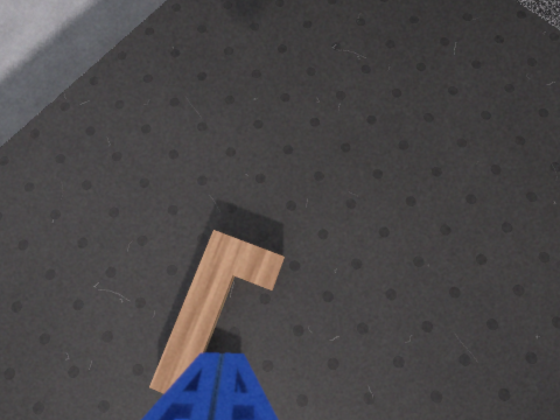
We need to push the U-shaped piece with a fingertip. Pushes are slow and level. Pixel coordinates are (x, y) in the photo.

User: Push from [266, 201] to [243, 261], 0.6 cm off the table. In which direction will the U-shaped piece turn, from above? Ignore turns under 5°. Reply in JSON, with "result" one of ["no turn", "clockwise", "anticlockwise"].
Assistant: {"result": "no turn"}
